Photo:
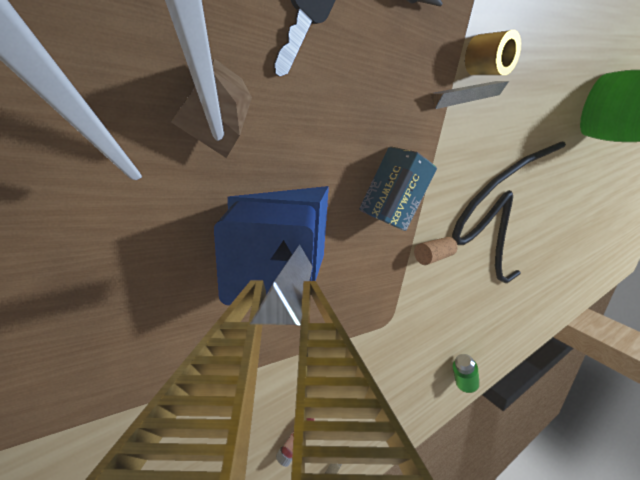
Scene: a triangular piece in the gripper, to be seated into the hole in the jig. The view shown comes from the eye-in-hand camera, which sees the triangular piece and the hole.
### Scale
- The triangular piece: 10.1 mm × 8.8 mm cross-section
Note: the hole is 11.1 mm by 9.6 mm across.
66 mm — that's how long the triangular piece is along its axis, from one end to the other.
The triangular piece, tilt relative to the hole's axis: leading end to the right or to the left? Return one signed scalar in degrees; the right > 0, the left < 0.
4
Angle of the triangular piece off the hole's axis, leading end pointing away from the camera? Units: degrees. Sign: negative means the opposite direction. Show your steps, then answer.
If it were straight, the triangular piece would be seen about 27° from end-on
It's seen about 10° from end-on
Its rear end leans 27 - 10 = 17° nearer to the camera, so its leading end points further from the camera
=> 17
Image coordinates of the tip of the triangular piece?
[299, 259]
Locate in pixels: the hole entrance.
[283, 254]
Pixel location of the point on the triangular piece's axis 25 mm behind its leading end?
[293, 271]
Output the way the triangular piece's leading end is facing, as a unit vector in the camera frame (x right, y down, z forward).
[0.02, -0.10, 1.00]
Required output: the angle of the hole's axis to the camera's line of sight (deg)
27
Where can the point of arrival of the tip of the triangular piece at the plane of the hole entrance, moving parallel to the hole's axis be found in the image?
[300, 255]
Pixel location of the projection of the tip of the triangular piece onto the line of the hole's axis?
[282, 257]
